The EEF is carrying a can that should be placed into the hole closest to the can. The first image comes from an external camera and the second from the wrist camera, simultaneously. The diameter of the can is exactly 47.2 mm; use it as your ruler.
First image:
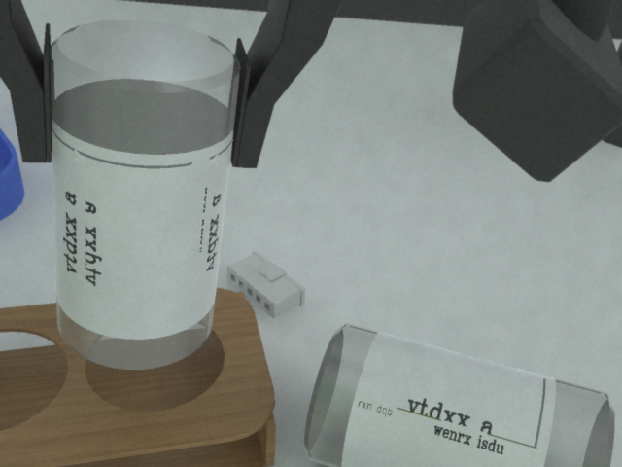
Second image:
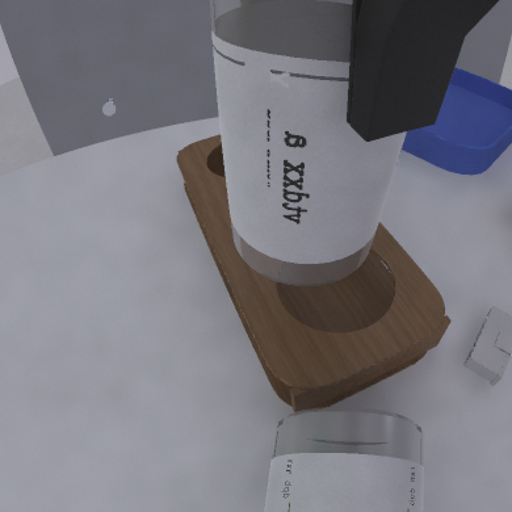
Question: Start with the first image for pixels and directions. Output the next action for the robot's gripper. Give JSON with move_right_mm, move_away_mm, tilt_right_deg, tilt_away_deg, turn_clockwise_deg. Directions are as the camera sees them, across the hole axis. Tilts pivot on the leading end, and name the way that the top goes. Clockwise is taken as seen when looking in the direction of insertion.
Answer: {"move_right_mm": 5.0, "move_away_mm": 12.1, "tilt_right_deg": -6, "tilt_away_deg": -2, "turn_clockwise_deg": 0}
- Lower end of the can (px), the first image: (136, 322)
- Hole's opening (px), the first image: (155, 358)
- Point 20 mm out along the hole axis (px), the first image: (151, 315)
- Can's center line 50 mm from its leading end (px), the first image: (142, 183)
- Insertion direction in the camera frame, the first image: [-0.06, 0.81, 0.58]
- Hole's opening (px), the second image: (336, 281)
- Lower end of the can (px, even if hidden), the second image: (302, 231)
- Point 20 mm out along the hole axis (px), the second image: (339, 246)
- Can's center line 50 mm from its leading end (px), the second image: (314, 101)
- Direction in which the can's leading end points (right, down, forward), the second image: [-0.06, 0.49, 0.87]
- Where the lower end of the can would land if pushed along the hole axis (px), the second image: (304, 283)
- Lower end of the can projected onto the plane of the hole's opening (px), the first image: (143, 385)
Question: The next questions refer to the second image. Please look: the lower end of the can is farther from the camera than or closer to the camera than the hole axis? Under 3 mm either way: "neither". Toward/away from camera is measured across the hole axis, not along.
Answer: neither
